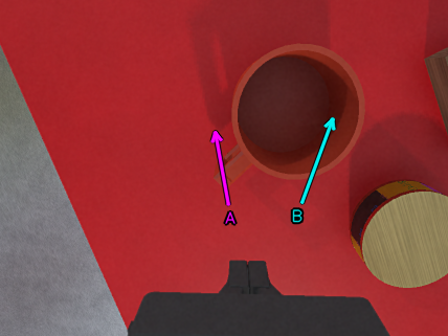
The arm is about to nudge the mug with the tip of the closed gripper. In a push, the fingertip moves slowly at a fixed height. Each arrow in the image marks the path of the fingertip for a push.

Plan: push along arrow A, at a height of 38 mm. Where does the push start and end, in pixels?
From (228, 204) to (215, 132)

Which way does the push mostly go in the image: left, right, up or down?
up

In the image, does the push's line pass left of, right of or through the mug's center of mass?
Left of it

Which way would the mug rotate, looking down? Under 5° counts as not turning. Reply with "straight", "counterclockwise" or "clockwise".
clockwise
